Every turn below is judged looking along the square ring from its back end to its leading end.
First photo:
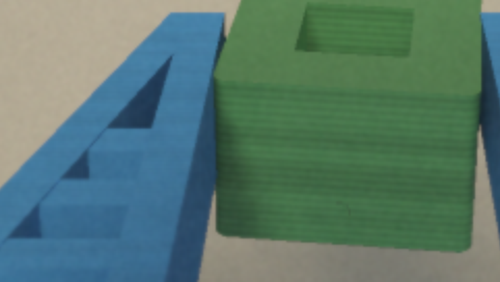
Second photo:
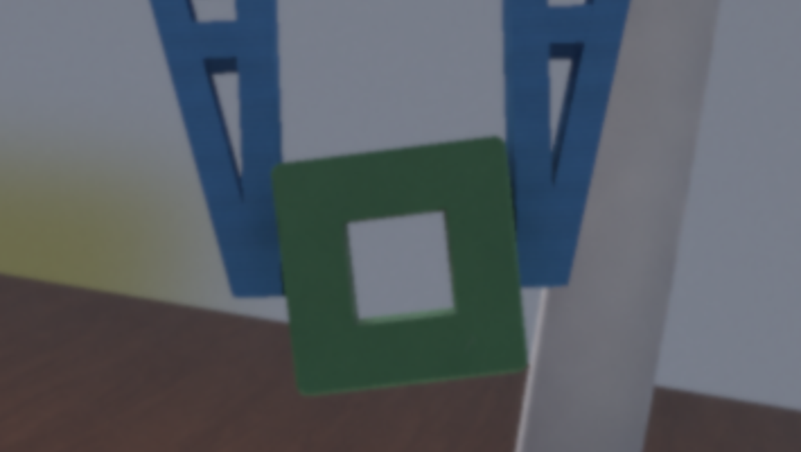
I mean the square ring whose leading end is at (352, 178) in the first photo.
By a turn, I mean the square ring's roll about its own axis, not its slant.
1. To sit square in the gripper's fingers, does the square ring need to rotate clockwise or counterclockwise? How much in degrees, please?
Counterclockwise, 4.8°
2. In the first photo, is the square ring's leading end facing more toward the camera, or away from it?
Away
